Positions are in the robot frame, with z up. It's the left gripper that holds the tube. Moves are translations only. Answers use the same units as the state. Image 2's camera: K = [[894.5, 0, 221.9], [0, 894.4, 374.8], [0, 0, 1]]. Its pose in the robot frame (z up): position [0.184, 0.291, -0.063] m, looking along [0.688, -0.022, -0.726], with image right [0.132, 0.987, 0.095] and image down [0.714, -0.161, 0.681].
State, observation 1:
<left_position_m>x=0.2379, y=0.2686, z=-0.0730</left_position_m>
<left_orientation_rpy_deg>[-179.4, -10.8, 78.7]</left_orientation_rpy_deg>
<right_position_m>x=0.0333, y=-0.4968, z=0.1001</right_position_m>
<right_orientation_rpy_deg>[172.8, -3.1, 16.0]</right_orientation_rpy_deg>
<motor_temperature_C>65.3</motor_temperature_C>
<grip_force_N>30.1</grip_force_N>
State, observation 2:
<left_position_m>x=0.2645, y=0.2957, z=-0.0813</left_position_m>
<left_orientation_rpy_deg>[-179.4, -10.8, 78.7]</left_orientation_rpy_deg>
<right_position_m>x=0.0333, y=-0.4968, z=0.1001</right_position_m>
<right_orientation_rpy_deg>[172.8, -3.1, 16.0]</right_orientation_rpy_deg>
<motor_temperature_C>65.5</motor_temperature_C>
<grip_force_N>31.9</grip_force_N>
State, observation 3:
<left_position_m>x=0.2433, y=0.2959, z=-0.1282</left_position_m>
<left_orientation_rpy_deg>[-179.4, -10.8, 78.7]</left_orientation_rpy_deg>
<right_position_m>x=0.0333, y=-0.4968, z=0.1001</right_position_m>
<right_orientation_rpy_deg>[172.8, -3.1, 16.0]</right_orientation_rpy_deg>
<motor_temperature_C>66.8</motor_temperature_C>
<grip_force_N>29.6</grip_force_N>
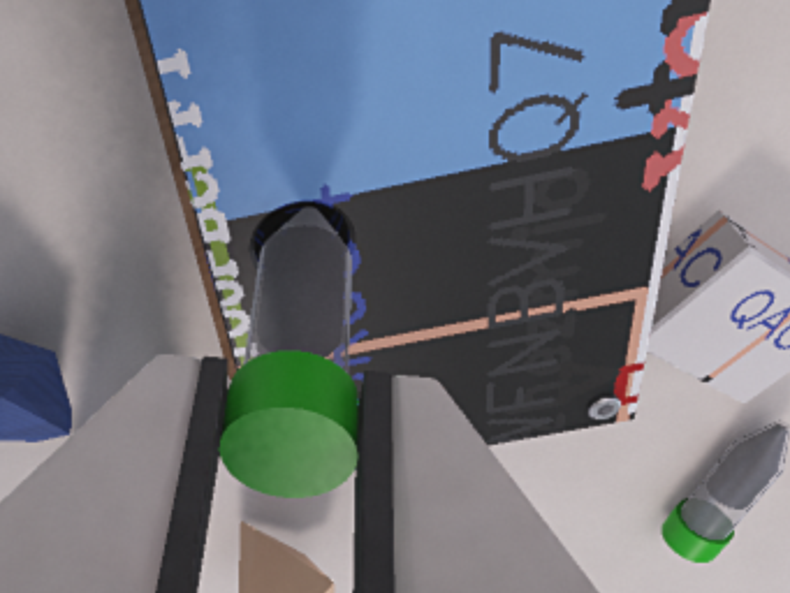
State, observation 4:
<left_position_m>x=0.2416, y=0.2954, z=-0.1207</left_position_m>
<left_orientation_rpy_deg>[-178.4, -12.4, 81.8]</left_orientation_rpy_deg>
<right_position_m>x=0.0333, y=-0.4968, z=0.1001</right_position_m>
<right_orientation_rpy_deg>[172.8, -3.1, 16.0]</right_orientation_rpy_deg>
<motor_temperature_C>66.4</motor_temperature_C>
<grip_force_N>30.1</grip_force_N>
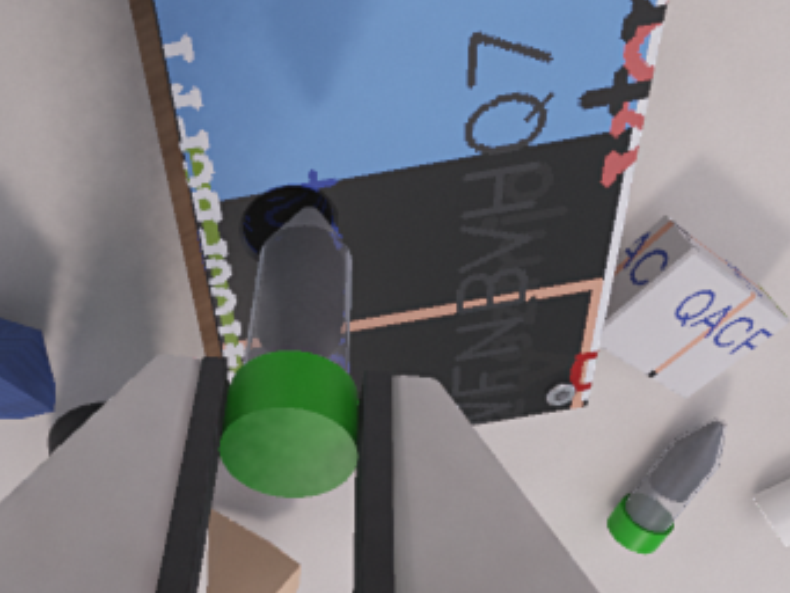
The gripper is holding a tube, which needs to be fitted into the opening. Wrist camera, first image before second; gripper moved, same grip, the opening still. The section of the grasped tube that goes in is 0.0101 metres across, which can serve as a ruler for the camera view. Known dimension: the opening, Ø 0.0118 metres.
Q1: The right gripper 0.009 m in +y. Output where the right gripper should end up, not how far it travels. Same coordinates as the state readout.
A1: x=0.0333, y=-0.4878, z=0.1001
